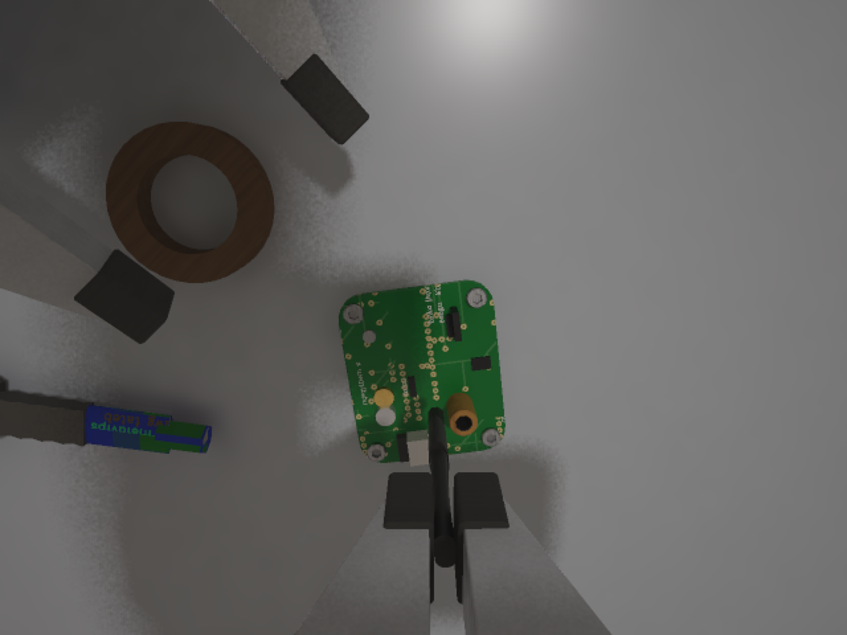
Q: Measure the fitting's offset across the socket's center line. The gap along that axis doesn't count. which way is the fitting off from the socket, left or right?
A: left

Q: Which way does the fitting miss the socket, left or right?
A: left

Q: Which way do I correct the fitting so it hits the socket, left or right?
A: right

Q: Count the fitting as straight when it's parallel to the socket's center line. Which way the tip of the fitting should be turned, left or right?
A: It should be turned to the left.

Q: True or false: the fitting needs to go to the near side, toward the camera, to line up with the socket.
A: False

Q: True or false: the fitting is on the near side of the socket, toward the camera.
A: True
